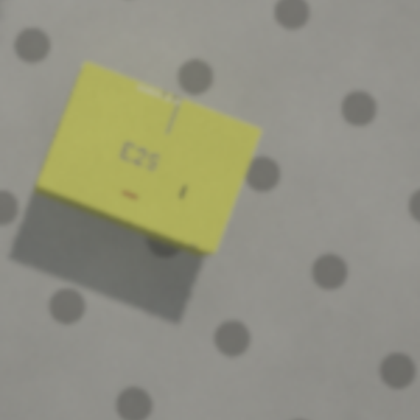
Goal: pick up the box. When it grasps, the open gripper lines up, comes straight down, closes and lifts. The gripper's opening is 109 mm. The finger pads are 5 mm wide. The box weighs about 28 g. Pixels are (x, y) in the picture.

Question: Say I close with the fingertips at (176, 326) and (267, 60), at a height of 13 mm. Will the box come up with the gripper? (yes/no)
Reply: yes
